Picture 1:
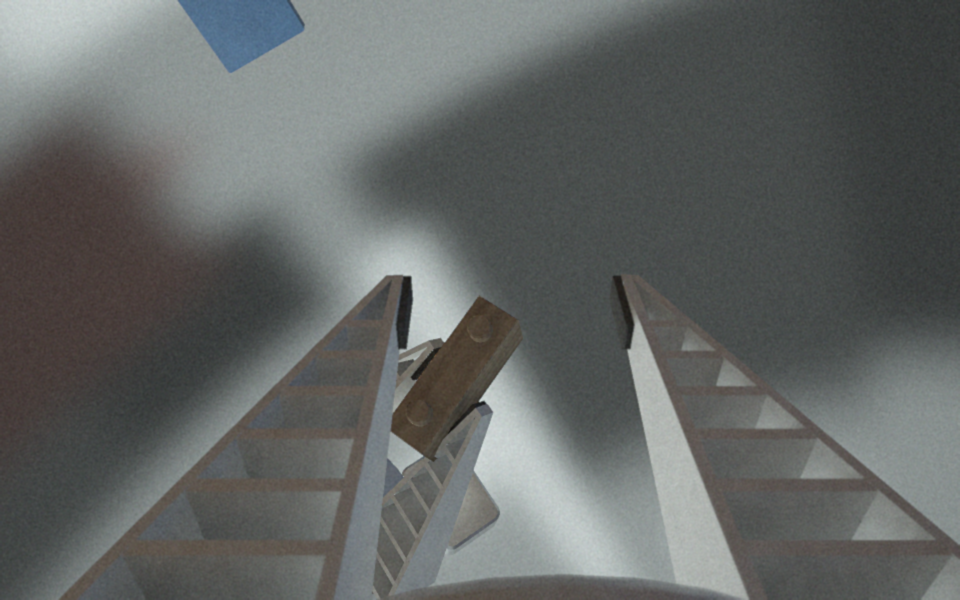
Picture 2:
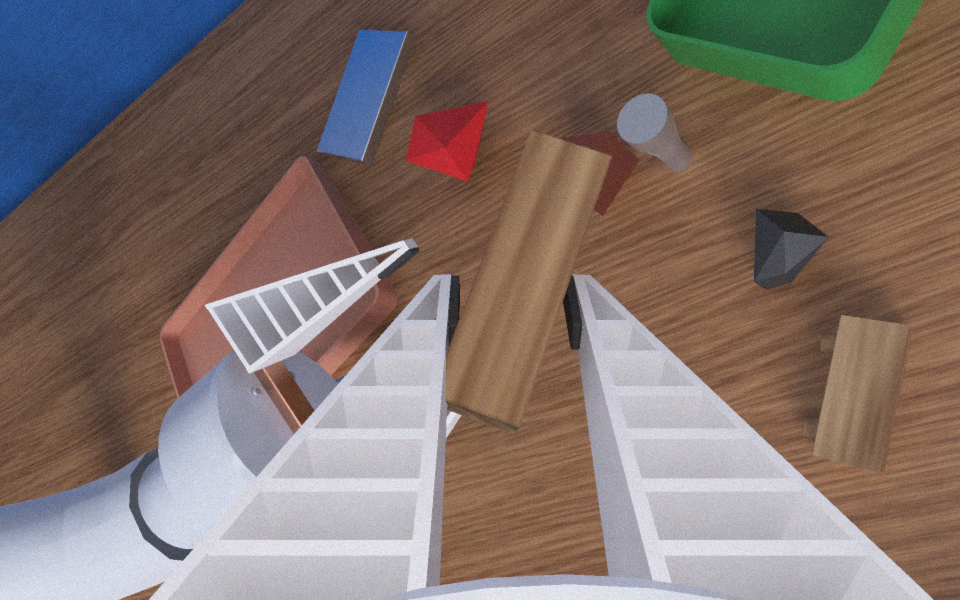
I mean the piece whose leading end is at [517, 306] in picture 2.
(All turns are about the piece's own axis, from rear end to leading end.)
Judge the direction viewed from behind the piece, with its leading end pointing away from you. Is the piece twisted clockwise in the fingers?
yes
